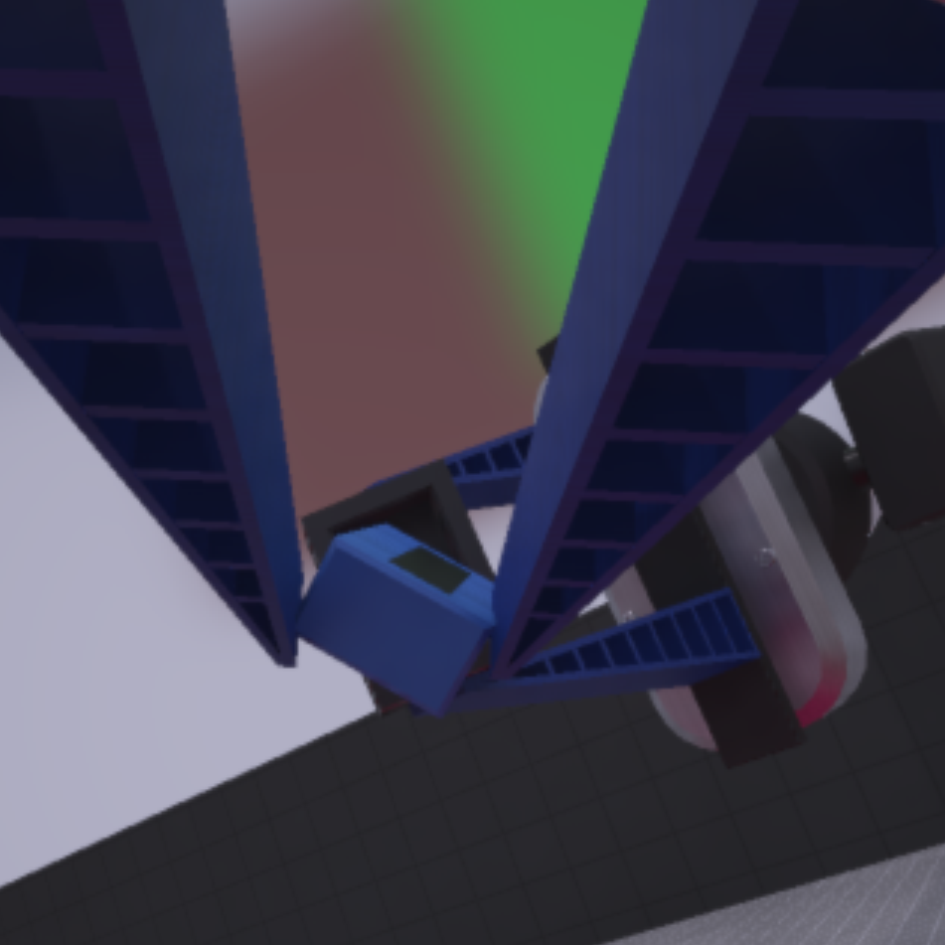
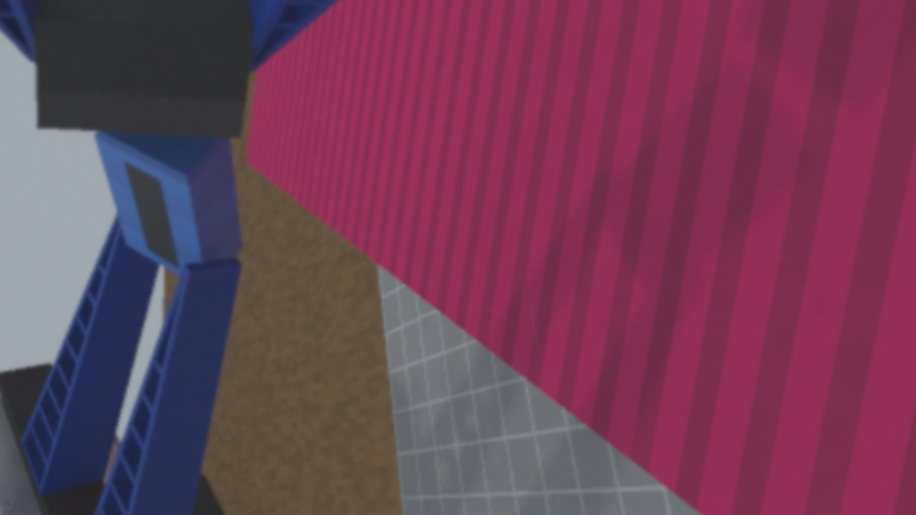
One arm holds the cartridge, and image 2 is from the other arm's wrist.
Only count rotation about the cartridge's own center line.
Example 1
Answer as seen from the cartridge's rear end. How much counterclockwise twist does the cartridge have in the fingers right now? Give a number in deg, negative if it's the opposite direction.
-25

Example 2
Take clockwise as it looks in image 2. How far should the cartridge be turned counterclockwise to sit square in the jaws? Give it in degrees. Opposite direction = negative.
-25
